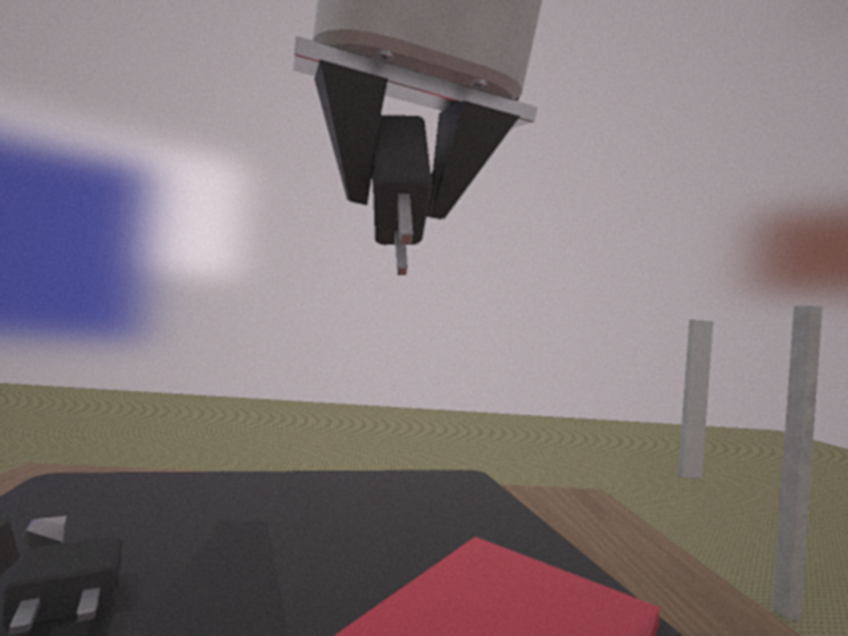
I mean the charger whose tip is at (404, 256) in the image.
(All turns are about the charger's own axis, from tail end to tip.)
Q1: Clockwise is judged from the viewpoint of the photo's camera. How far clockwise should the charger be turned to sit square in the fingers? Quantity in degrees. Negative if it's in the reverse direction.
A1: +14

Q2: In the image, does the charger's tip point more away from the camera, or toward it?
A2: Toward

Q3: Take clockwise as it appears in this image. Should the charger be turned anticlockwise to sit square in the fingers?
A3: No

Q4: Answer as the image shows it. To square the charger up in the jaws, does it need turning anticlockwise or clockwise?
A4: Clockwise
